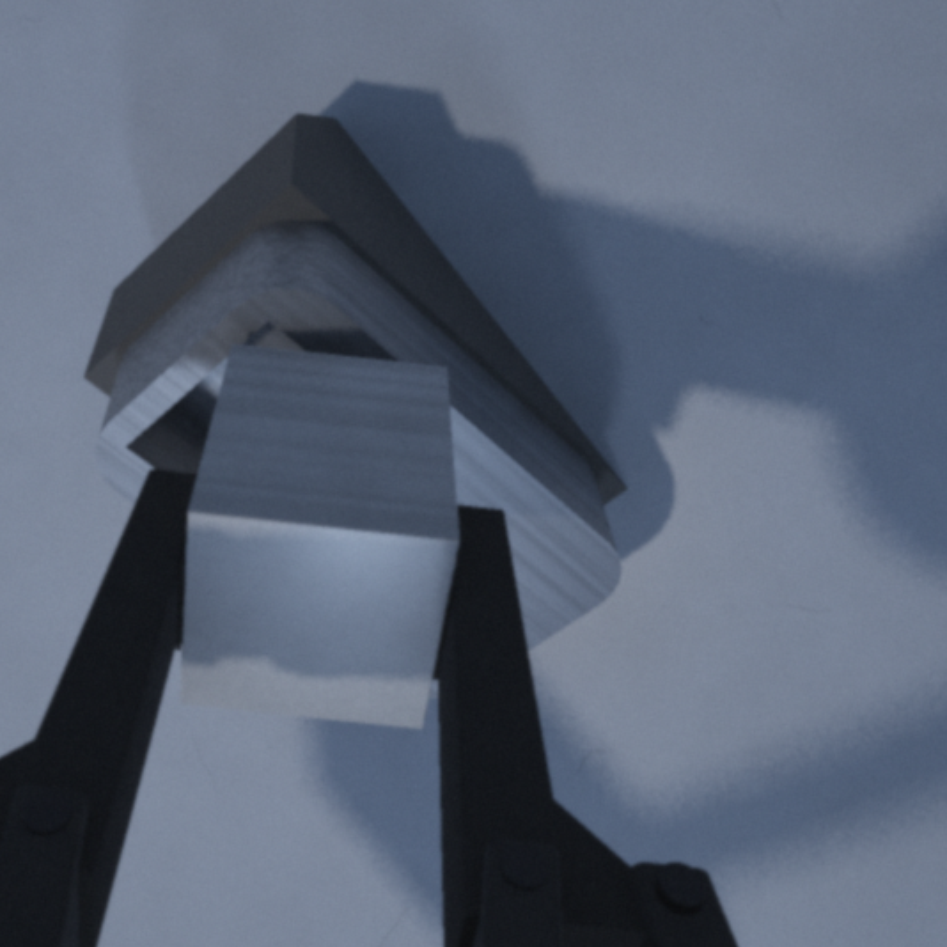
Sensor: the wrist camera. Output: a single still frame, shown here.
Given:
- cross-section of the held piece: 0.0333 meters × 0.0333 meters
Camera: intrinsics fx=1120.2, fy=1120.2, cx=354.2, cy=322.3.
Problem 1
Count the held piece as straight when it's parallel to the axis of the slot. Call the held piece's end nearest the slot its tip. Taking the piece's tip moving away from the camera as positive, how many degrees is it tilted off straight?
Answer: 2°
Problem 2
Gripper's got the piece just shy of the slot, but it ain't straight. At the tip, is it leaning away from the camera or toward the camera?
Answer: Away
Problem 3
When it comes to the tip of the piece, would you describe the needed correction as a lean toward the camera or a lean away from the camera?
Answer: Toward
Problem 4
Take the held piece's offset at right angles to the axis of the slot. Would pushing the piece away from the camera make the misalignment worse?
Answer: No
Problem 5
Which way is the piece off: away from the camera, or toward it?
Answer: toward
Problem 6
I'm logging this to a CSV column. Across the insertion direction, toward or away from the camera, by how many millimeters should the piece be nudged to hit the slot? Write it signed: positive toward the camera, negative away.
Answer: -5
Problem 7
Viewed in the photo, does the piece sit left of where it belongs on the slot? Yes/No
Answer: No
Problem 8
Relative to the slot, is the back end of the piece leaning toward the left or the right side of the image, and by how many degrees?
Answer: Toward the left side, 3 degrees
